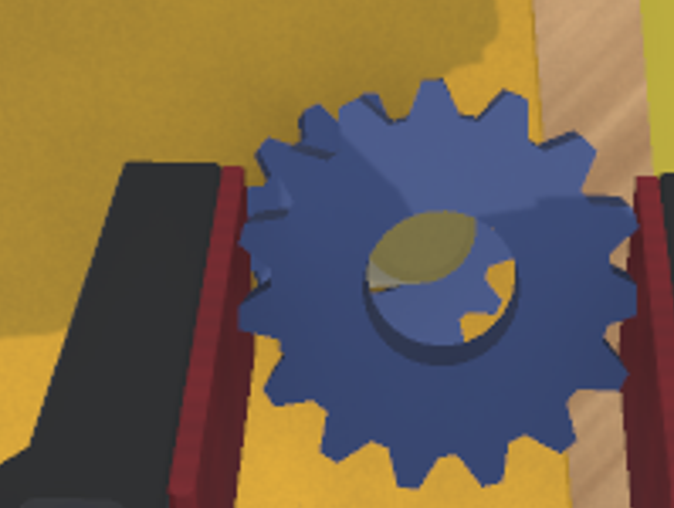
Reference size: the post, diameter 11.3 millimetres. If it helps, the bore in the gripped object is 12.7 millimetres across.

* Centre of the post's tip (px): [419, 224]
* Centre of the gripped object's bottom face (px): [441, 273]
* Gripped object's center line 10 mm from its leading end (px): [441, 287]
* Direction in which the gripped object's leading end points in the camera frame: [-0.01, -0.11, 0.99]
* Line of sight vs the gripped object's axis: 7 deg
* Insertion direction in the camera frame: [-0.15, 0.03, 0.99]
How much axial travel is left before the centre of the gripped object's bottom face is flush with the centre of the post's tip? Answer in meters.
Can't tell exactly from nearly end-on: roughly 0.0100 to 0.0290 m. A side view would settle it.
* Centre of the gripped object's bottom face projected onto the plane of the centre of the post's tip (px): [417, 275]
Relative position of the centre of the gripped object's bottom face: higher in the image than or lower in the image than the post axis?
Lower
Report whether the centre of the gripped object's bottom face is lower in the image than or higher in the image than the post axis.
Lower
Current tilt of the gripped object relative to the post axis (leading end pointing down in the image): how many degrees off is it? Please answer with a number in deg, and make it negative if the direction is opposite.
-8
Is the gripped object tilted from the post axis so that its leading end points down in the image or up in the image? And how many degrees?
Up, 8 deg
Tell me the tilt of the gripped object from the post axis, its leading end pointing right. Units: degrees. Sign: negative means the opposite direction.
8
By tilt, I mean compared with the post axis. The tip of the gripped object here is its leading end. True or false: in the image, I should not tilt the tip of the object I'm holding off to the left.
False
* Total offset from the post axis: 0.0049 m
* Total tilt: 11 deg
